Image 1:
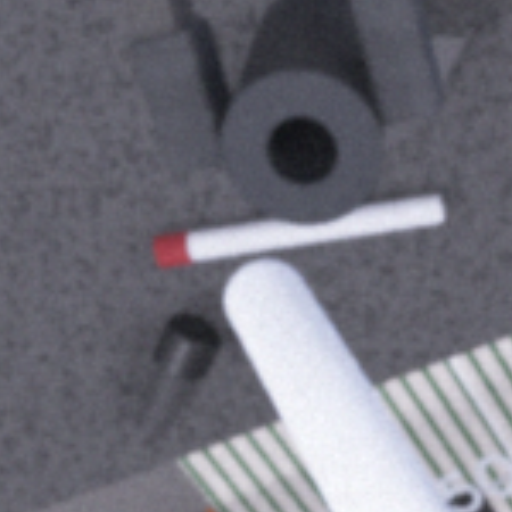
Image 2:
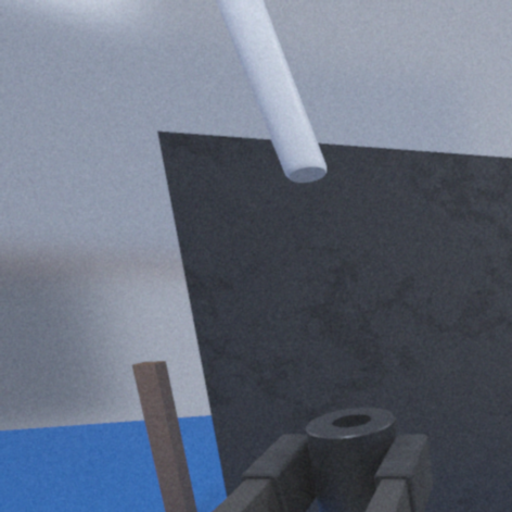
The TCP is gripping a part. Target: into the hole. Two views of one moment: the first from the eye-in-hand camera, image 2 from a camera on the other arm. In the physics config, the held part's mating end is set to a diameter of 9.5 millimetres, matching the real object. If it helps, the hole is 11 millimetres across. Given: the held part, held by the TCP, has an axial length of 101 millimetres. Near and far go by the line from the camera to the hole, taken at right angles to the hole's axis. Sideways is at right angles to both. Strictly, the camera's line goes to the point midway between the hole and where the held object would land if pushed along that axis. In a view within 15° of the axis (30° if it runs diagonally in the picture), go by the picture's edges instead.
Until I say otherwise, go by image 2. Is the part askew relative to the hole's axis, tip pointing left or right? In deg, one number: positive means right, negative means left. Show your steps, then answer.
Tip at (307, 174)
30 mm back along its center line: (254, 37)
If it were straight, that would be at (287, 24)
The difference has a component of 38.3 px left
At about 5.26 px/mm, that's 38.3 / 5.26 = 7.3 mm
Its tail end leans asin(7.3 / 30) = 14° that way, so its tip points right
Final answer: 14
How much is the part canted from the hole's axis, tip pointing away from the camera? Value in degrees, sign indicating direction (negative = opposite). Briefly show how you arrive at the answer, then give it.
If it were straight, the part would be seen about 100° from end-on
It's seen about 111° from end-on
Its tail end leans 111 - 100 = 11° away from the camera, so its tip points towards the camera
Final answer: -11
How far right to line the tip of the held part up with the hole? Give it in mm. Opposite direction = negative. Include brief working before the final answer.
Tip at (307, 174), hole at (352, 420)
Gap along the axis ≈ 65.1 mm
Pushed straight in, it lands at (342, 425)
Its miss has a component of 10.7 px left
Scale that way ≈ 3.71 px/mm
Offset = 10.7 / 3.71 = 2.9 mm
Final answer: 2.9
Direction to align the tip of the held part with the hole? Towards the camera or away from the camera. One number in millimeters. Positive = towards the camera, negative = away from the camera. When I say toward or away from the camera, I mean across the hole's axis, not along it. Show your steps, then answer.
Image 2: tip at (307, 174), hole at (352, 420)
Image 1: tip at (264, 295), hole at (302, 151)
Let g be the gap along the axis, d the offset away from image 2's camera, and s the offset to the right in image 2
s ≈ -2.9 mm
In image 2 it looks 60.5 mm out along the axis: 0.94 g + 0.33 d = 60.5
In image 1 it looks -0.8 mm across the axis (right is positive): 0.8 d - 0.59 s = -0.8
Solving: g = 65.5 mm, d = -3.1 mm
Final answer: -3.1
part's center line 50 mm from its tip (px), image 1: (381, 495)
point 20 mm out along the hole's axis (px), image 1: (292, 196)
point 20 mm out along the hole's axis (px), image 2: (343, 354)
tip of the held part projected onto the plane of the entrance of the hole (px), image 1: (302, 124)
